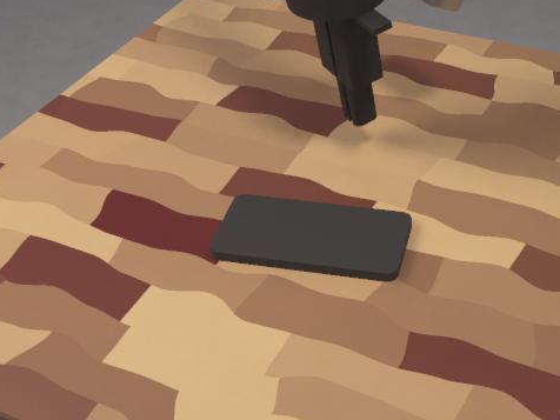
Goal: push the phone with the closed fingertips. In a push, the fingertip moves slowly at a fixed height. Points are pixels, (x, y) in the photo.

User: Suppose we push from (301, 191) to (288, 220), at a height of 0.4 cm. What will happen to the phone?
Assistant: It slides, and turns counterclockwise by about 20° (seen from above).
